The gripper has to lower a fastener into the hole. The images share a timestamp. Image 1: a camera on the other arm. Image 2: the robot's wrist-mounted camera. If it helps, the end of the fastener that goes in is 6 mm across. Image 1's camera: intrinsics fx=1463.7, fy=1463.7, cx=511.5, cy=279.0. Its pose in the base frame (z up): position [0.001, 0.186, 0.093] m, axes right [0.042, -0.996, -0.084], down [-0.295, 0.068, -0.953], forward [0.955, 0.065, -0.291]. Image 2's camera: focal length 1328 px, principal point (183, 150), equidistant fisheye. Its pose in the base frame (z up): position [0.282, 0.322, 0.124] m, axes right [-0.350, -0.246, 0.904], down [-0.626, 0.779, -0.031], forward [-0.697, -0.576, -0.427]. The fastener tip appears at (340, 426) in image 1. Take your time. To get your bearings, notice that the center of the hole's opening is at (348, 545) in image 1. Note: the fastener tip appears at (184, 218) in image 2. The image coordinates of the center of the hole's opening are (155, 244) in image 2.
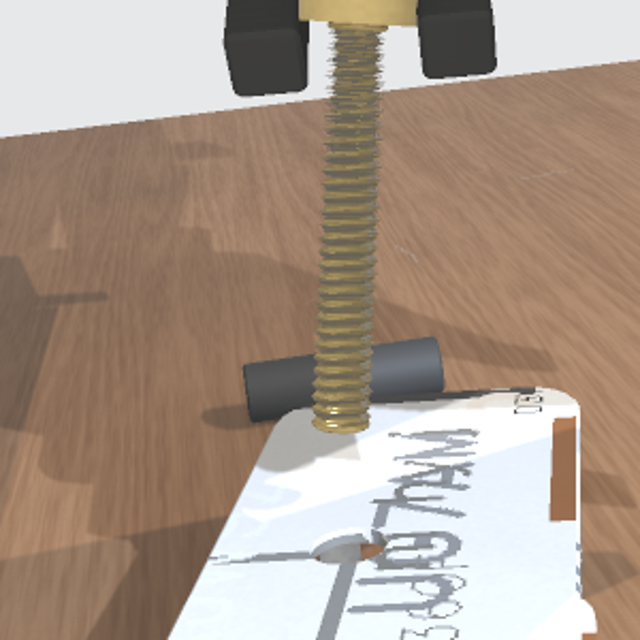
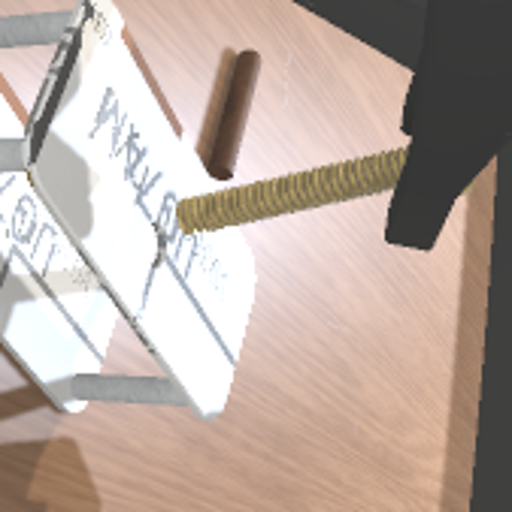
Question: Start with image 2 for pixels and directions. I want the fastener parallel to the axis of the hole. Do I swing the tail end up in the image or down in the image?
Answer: down
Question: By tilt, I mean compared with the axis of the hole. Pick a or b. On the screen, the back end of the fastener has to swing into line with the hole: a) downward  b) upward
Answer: a
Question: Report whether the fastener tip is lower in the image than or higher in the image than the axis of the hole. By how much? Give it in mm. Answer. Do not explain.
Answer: higher, 4.2 mm
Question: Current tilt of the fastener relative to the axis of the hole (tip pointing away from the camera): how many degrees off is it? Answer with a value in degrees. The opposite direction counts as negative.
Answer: 2
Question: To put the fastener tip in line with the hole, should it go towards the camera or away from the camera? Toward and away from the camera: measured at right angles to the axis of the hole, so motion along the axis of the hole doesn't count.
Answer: away
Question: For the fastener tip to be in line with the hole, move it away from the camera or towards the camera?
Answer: away
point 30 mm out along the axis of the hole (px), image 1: (309, 245)
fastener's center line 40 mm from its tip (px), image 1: (358, 20)
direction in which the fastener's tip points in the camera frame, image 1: [-0.06, 0.98, 0.16]
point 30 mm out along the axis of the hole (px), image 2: (334, 244)
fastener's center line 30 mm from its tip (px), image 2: (368, 175)
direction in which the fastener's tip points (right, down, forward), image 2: [-0.87, 0.22, 0.43]
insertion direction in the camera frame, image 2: [-0.90, 0.03, 0.43]
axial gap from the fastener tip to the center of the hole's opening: 8.8 mm
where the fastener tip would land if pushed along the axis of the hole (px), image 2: (133, 218)
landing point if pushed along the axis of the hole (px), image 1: (350, 506)
